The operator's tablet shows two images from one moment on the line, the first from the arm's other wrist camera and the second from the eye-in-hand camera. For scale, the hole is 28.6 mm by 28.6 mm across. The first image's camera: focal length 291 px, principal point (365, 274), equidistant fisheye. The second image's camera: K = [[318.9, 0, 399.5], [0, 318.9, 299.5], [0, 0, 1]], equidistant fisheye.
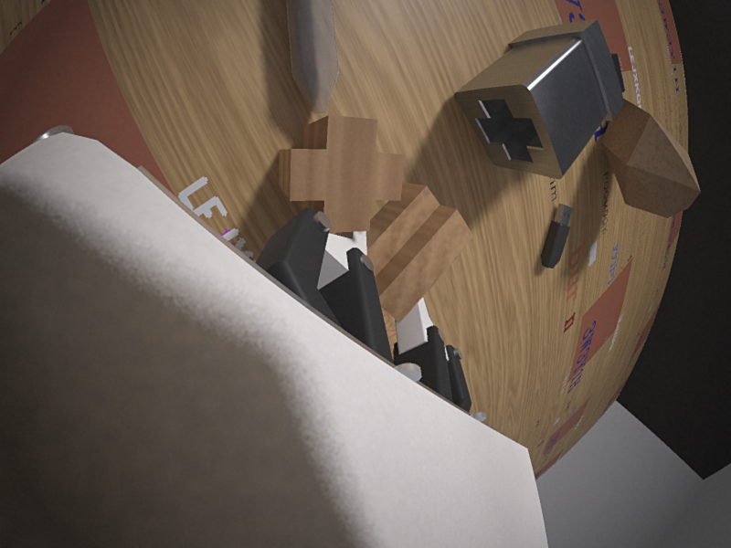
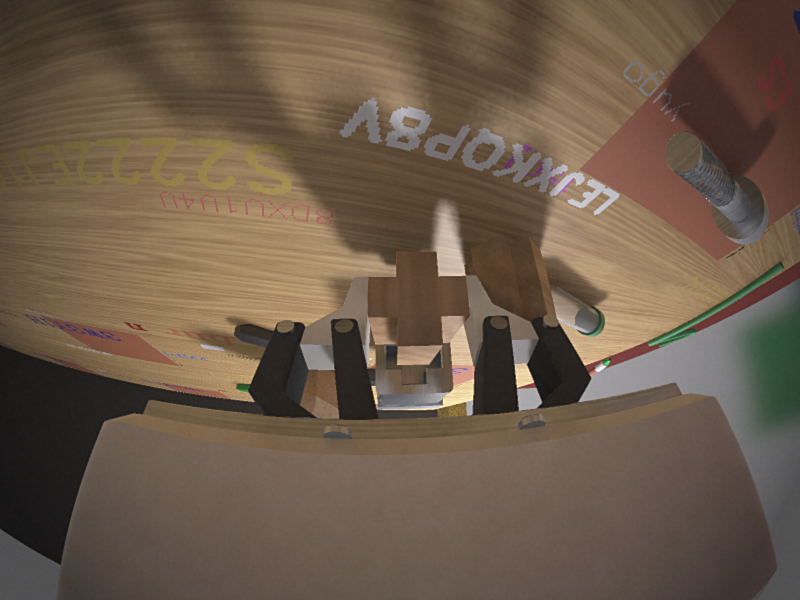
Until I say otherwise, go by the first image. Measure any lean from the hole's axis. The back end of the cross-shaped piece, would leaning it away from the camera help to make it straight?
Yes
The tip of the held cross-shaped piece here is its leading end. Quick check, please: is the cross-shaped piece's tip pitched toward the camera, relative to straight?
No
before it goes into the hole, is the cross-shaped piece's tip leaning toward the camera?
no
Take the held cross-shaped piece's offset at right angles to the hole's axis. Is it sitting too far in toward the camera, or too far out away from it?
Too far out away from it
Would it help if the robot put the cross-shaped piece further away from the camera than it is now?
No
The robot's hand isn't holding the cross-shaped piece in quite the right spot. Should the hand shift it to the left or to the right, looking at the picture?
It should shift it to the left.
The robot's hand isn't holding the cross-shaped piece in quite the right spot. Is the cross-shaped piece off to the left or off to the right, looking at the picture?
It's off to the right.
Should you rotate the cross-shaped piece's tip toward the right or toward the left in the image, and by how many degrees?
Toward the right, 2.7°
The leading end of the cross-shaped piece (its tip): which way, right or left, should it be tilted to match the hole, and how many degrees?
Right, 2.7°
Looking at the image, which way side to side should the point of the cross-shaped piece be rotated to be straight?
Right
